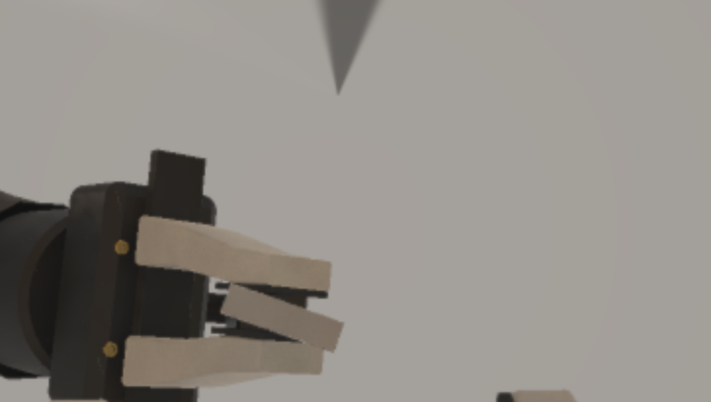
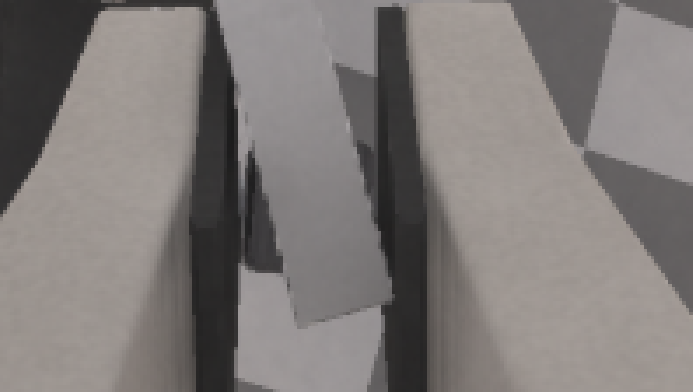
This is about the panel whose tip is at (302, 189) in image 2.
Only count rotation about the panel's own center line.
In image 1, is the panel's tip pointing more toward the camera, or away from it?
Toward

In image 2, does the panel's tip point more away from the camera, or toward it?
Away

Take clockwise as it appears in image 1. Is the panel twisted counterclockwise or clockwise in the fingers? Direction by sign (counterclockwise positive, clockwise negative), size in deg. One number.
-14
